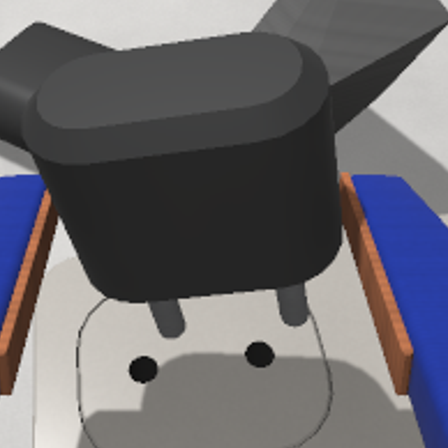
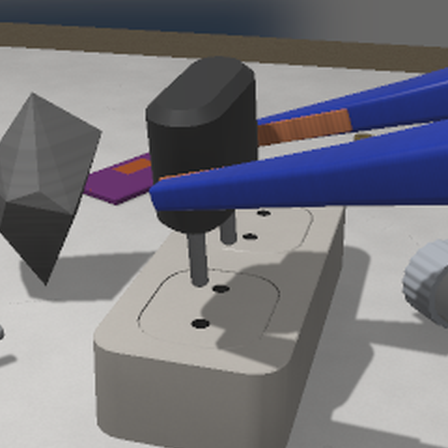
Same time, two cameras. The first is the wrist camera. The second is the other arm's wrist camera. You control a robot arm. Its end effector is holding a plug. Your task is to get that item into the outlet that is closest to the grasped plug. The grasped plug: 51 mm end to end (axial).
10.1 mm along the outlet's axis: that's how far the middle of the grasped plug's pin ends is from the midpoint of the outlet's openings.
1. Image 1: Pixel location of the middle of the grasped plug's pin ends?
(233, 322)
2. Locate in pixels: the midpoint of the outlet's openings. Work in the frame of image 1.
(202, 361)
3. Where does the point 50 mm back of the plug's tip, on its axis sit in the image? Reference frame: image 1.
(168, 83)
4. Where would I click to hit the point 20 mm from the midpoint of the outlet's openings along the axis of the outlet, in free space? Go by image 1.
(203, 290)
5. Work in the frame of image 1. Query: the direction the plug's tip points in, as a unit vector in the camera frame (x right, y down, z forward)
[0.18, 0.74, 0.65]
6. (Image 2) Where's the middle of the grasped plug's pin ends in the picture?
(215, 261)
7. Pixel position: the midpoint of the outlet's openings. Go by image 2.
(210, 305)
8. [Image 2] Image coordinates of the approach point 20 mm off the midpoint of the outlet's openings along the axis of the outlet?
(211, 234)
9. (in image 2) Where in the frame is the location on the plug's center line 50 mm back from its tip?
(201, 84)
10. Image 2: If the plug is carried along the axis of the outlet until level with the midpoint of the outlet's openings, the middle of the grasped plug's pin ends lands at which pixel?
(214, 296)
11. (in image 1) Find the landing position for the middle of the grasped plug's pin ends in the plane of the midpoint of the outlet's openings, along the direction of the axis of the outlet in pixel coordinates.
(231, 356)
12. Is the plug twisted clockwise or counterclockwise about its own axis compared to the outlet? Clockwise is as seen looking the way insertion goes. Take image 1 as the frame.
Clockwise
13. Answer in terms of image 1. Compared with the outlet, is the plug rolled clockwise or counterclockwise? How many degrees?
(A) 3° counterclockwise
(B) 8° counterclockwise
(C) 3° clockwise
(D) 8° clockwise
D
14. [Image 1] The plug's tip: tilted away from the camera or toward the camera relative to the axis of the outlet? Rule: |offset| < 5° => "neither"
neither
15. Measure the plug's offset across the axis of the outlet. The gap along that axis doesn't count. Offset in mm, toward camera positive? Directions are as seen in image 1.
-1.2 mm
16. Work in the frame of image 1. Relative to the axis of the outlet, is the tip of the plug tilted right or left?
Right
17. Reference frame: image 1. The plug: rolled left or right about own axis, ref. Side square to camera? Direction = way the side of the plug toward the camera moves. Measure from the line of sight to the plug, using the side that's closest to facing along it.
Left
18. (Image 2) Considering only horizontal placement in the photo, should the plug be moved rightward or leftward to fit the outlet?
It should be moved leftward.
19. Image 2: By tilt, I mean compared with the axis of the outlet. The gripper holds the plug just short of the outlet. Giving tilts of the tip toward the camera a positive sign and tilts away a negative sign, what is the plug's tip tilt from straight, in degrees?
-10°
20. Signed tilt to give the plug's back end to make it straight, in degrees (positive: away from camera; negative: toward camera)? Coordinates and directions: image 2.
+10°
